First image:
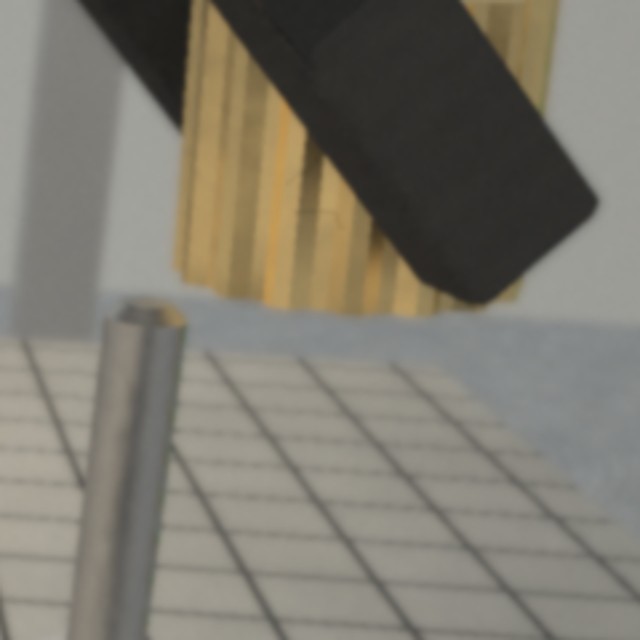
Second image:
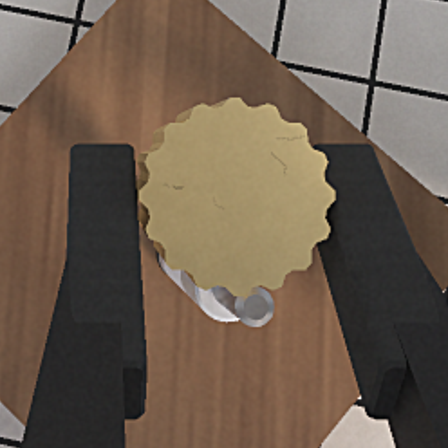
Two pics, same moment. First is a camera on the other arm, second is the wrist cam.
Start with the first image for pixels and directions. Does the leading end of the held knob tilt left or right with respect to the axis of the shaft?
right

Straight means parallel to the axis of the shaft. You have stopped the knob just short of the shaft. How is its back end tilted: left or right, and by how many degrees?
Left, 3°

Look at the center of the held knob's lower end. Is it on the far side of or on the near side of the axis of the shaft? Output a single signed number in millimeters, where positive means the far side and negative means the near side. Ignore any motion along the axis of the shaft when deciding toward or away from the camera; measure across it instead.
11.2

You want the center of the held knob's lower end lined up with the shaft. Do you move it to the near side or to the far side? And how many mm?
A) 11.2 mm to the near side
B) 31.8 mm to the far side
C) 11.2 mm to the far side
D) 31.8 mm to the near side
A

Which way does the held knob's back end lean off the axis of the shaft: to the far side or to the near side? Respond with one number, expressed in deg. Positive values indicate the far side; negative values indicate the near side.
-1
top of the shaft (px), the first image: (148, 302)
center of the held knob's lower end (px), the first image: (343, 278)
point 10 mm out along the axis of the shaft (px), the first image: (167, 144)
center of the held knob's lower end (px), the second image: (213, 189)
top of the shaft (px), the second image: (255, 307)
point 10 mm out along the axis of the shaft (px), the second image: (271, 317)
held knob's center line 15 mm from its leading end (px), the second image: (231, 194)
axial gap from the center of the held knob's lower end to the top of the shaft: 0.7 mm
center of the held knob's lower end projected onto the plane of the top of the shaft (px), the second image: (213, 189)
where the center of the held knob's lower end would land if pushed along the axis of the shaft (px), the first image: (341, 288)

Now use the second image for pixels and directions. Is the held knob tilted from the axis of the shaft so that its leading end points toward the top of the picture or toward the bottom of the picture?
up
